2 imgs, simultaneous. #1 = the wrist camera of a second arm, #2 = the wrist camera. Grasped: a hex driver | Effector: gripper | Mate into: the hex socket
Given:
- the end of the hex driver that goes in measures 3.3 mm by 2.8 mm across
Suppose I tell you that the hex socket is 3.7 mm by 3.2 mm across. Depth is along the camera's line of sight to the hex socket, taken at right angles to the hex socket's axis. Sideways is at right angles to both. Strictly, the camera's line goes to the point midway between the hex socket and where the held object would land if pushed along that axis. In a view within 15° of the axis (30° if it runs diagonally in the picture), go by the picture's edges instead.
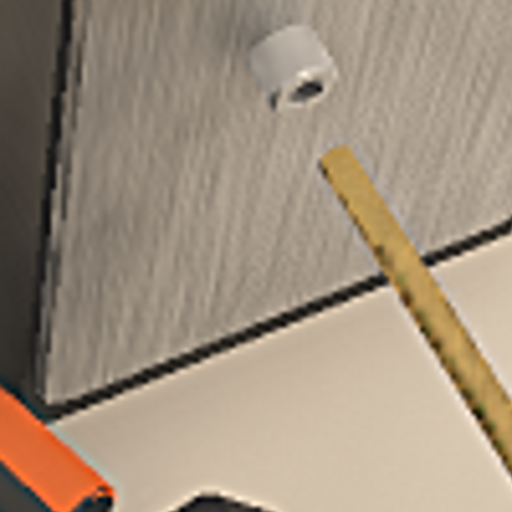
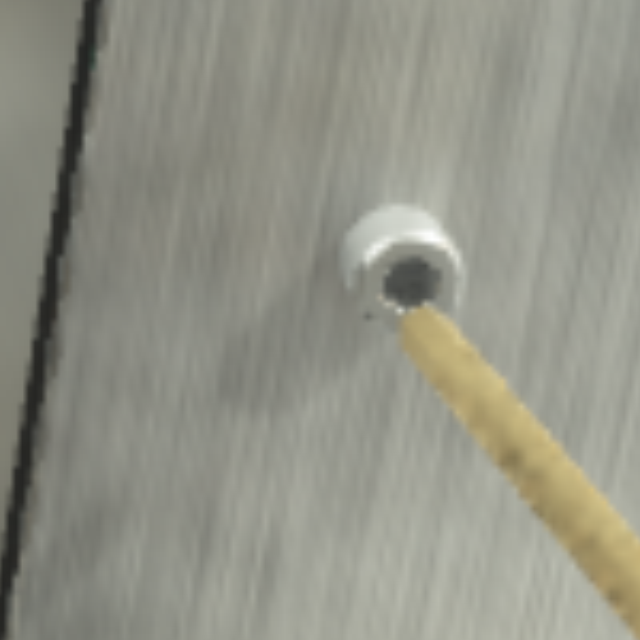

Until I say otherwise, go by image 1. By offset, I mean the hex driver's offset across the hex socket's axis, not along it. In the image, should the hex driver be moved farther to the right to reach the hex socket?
Yes
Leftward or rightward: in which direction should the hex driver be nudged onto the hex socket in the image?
Rightward
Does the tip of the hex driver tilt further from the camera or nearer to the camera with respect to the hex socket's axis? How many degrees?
Further, 5°
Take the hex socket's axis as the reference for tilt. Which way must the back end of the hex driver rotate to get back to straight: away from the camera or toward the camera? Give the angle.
Away from the camera, 5°
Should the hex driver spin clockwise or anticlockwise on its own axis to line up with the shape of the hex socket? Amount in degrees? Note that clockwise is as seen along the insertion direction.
Hard to tell from this view: probably between 27° clockwise and 3° anticlockwise. A closer look or another angle would help.
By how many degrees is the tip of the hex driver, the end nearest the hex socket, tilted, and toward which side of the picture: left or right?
2° to the left
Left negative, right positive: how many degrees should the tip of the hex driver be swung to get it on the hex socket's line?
2°
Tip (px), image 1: [333, 156]
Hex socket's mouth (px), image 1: [305, 92]
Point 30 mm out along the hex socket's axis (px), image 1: [475, 383]
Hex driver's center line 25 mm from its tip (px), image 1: [480, 388]
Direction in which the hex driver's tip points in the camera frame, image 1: [-0.44, -0.68, 0.59]
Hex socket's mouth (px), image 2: [410, 284]
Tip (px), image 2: [422, 329]
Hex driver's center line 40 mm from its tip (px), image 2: [598, 540]
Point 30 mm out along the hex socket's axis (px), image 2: [526, 478]
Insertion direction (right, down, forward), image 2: [-0.01, -0.39, 0.92]
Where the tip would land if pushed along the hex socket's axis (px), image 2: [400, 292]
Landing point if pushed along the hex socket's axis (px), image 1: [299, 98]
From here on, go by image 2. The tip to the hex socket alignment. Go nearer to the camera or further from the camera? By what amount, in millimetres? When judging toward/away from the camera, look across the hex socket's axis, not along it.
Nearer, 0.1 mm
